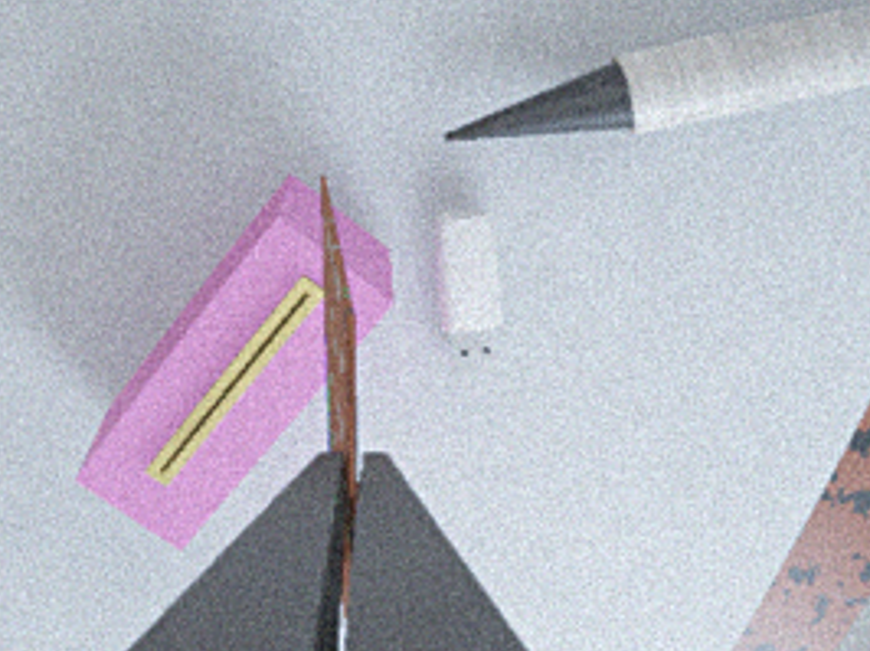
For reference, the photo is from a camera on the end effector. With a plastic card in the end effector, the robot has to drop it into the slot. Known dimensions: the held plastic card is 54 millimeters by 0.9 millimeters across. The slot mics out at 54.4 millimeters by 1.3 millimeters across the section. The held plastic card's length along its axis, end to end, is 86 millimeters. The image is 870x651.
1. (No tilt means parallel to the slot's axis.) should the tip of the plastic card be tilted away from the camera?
no

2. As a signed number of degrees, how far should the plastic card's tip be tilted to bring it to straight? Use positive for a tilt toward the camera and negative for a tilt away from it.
+5°

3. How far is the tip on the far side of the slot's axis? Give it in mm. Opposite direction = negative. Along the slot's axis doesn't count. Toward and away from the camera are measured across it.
-29

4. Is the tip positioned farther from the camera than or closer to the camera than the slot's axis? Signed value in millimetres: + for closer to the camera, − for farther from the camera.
29

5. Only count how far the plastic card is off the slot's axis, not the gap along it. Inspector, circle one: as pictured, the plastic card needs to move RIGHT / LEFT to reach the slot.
Left

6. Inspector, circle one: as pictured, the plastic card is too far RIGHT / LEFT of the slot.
Right

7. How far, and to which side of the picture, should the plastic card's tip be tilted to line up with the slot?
3° to the right

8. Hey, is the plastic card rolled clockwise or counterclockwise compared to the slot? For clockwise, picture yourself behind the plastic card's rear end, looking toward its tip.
counterclockwise

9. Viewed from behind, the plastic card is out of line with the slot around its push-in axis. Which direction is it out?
Counterclockwise
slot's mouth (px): (230, 387)
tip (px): (326, 321)
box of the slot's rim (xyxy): [161, 295, 307, 471]
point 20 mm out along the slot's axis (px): (219, 430)
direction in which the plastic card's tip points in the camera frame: [-0.10, -0.35, 0.93]
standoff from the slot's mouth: 24 mm
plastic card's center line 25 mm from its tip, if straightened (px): (321, 378)
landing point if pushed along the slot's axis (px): (330, 277)
